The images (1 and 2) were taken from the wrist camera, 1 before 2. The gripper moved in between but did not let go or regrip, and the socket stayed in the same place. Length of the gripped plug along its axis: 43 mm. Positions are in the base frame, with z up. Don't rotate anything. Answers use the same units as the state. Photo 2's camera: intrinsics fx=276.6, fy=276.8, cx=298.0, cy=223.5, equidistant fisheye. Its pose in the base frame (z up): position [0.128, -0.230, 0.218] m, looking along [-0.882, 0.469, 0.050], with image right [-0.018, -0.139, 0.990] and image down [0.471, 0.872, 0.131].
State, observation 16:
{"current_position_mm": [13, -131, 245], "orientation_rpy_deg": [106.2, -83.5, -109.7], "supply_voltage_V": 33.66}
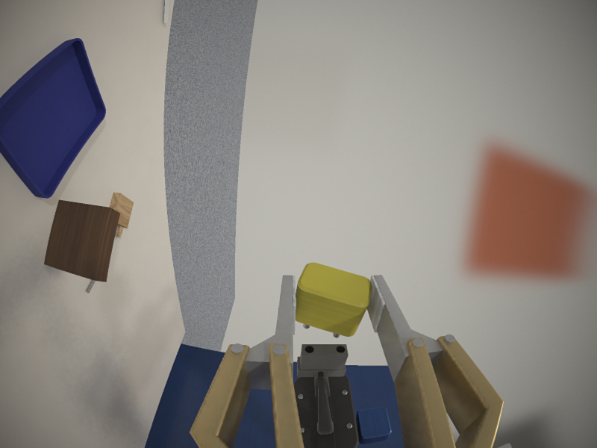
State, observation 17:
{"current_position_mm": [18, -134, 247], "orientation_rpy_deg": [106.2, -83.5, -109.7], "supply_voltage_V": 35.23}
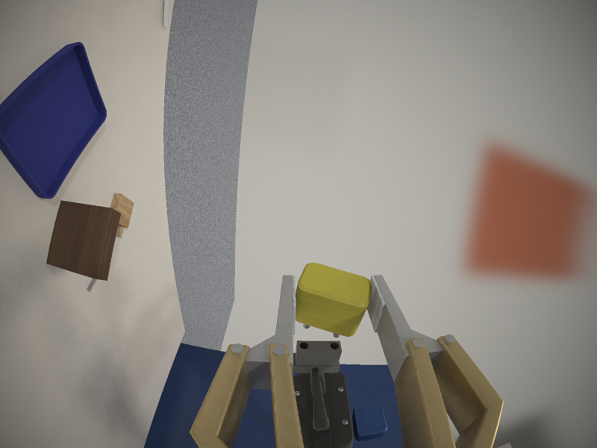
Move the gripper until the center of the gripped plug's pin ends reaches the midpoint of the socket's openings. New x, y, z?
[23, -125, 247]
